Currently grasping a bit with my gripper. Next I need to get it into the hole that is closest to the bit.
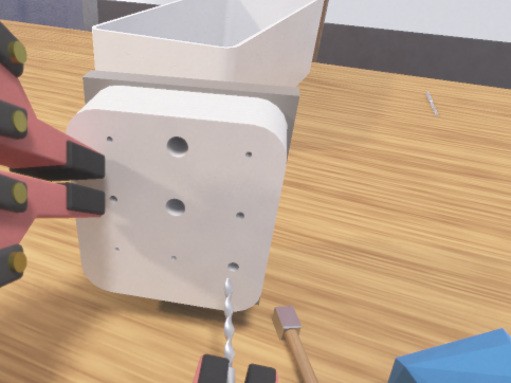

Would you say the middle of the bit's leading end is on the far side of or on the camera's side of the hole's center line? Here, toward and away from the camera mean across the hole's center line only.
far side
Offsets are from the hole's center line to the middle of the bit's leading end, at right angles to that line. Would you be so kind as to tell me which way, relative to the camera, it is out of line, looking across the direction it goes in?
Away from the camera
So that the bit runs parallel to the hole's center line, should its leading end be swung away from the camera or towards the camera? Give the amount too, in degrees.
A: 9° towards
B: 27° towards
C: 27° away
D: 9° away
D
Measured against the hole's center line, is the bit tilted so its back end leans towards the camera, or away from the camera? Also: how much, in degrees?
away, 9°
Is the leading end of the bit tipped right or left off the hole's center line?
left
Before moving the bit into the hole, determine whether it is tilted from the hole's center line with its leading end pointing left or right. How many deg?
left, 8°
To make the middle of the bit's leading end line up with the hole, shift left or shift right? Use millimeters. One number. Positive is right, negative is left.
+1
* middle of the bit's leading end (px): (228,281)
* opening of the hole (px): (233,266)
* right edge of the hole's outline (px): (238,267)
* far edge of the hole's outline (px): (232,271)
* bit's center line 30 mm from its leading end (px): (229,358)
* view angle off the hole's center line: 39°
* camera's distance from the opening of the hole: 15.9 cm
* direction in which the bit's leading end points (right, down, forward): [0.08, -0.73, 0.68]
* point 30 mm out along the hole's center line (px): (223,329)
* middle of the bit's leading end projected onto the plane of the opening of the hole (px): (230,271)
